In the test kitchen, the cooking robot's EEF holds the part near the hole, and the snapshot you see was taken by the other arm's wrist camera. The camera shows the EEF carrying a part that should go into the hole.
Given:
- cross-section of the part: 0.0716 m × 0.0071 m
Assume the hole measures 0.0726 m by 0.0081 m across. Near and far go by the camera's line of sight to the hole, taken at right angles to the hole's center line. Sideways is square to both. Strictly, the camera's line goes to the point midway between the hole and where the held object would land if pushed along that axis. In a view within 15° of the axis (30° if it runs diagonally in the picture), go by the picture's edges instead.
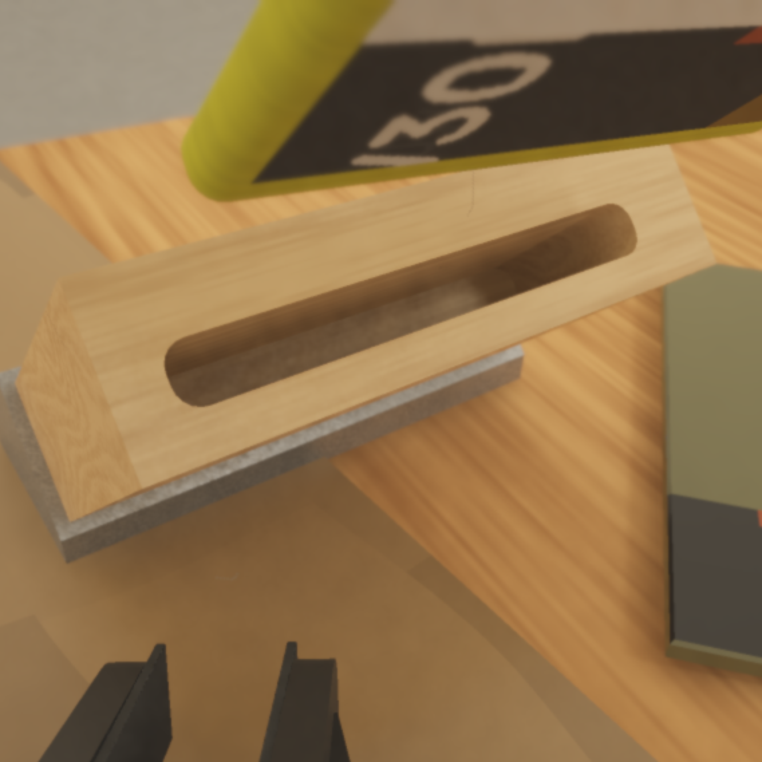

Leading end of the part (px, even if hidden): [519, 134]
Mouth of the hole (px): [436, 290]
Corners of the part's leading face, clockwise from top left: [193, 143], [736, 91], [748, 127], [208, 195]
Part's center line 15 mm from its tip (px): [615, 59]
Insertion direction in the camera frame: [-0.45, 0.18, 0.88]
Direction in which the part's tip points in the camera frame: [-0.45, 0.18, 0.88]
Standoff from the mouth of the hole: 2.6 cm
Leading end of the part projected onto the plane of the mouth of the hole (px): [404, 222]
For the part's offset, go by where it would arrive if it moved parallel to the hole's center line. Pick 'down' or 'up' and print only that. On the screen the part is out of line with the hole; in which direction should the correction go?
down
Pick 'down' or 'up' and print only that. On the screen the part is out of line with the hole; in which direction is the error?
up
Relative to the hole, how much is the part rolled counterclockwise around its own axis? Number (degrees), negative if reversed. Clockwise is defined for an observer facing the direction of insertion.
-5.9
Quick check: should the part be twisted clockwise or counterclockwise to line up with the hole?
counterclockwise
